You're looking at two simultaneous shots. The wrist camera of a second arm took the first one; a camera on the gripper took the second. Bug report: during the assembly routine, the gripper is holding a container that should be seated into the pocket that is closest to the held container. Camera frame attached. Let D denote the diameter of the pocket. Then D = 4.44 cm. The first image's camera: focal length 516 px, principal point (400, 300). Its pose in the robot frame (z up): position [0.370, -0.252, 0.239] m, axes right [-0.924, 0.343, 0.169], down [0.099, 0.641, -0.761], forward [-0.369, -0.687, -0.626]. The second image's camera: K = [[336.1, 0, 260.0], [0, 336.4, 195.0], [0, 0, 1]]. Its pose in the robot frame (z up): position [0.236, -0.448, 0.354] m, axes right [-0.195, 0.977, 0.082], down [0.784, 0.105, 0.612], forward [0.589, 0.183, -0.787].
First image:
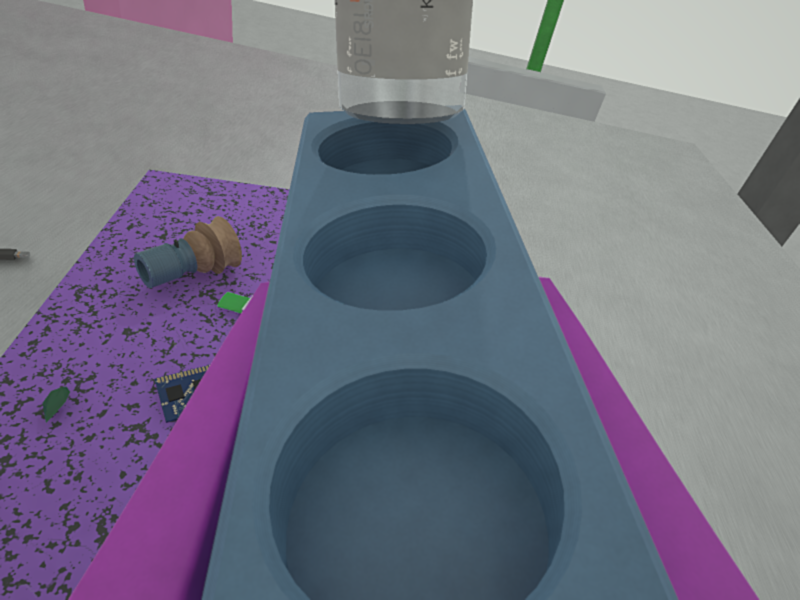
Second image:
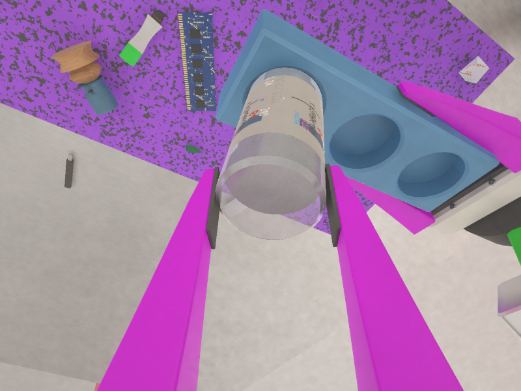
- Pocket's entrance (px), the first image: (384, 140)
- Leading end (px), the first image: (401, 111)
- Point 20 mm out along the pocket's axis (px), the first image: (381, 77)
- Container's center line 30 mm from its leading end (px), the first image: (403, 5)
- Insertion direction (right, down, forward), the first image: [0.03, 0.76, 0.65]
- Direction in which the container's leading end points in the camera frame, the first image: [-0.02, 0.86, 0.52]
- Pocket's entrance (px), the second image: (284, 106)
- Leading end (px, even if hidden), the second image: (284, 103)
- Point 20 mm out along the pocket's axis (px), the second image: (285, 127)
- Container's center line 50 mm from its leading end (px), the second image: (276, 154)
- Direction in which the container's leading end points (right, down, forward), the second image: [0.12, -0.65, 0.75]
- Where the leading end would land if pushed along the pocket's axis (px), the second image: (284, 95)
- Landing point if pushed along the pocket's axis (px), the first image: (402, 135)

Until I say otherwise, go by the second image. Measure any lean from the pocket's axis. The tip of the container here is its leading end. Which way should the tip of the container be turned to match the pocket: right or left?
Left

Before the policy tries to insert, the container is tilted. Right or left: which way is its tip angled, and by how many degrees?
Right, 6 degrees

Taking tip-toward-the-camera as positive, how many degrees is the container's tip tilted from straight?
-8 degrees

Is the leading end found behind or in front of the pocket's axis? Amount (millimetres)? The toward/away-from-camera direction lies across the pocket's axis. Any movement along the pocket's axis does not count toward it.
In front, 7.0 mm

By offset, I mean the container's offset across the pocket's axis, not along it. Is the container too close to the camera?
Yes.

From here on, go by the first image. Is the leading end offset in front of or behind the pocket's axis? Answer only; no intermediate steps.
Behind

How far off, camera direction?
3.8 mm too far from the camera.
